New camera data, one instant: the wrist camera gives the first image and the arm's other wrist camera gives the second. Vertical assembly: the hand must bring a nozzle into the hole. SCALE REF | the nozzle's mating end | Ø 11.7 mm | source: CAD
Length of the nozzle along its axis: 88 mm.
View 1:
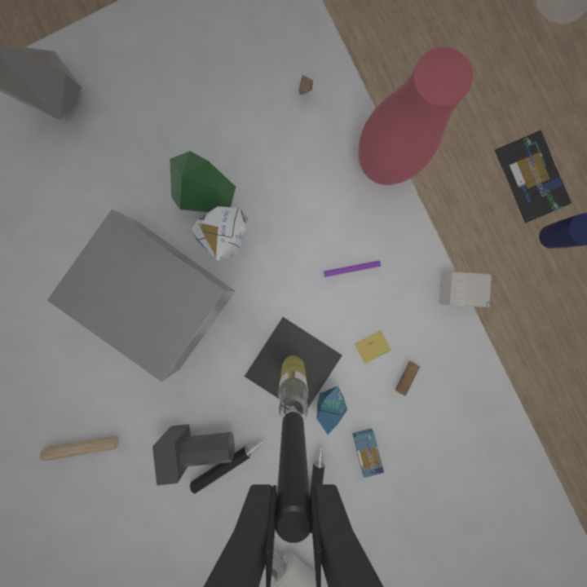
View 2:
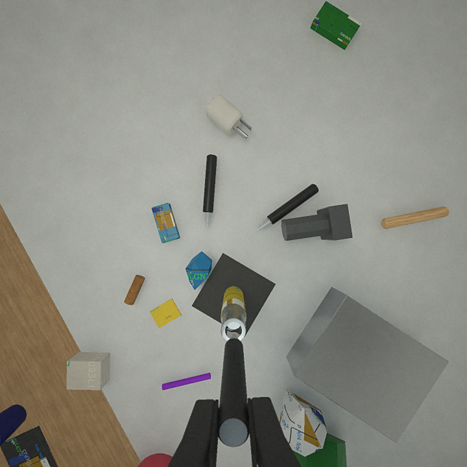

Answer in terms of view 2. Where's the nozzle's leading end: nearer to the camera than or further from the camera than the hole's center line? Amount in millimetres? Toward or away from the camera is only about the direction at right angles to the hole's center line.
2.7 mm further
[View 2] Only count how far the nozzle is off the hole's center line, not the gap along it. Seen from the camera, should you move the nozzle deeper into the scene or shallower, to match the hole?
Shallower
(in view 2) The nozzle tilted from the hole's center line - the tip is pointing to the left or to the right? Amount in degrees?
0°
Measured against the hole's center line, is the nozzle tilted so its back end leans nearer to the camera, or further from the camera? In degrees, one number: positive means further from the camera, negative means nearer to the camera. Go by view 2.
-1
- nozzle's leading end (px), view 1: (292, 407)
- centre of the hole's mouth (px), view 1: (293, 410)
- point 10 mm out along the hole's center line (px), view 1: (293, 417)
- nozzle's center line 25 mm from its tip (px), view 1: (293, 427)
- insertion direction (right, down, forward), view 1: [0.00, -0.01, 1.00]
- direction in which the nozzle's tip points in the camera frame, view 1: [0.00, -0.02, 1.00]
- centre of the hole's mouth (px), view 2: (233, 330)
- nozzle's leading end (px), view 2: (234, 335)
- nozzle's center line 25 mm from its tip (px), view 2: (233, 351)
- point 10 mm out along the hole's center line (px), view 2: (233, 336)
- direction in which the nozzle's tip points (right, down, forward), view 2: [0.01, 0.02, 1.00]
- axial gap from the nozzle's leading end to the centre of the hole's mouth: 2.4 mm
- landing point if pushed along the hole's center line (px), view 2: (234, 334)
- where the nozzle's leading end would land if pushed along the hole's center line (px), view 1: (292, 405)
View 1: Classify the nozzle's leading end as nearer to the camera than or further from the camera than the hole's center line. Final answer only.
nearer
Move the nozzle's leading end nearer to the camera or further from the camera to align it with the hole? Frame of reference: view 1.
further
